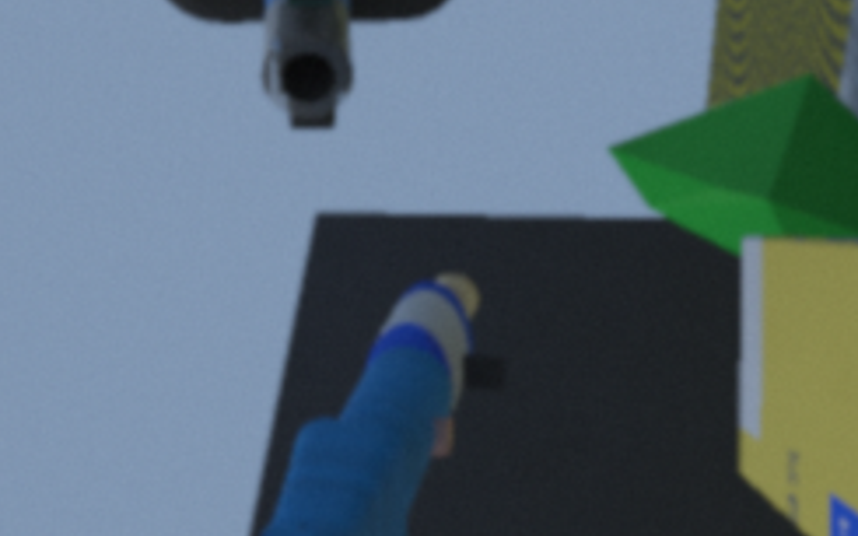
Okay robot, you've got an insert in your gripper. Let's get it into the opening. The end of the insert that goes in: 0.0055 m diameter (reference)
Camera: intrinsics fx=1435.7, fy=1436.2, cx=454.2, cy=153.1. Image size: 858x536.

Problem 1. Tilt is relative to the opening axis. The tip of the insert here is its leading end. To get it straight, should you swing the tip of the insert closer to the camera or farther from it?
closer
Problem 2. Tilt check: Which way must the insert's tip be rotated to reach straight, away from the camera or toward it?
The tip must be rotated 12° toward the camera.
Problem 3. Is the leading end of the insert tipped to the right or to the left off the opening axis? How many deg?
Right, 15 deg
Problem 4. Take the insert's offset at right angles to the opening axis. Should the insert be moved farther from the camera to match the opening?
No
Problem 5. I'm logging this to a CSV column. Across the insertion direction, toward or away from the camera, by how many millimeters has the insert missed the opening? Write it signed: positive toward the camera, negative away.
-28.7
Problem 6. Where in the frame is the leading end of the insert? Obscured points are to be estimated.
[454, 295]
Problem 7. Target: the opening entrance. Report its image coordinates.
[307, 77]
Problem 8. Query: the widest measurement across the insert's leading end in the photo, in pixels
48 px
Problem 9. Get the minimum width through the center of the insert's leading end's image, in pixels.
44 px
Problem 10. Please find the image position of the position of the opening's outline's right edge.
[335, 75]
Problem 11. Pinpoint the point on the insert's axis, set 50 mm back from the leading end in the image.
[345, 517]
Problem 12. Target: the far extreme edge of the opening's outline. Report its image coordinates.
[311, 103]
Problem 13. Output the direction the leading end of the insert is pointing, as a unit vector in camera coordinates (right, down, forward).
[0.18, -0.27, 0.95]
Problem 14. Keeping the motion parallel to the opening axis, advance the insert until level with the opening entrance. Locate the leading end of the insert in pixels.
[453, 291]
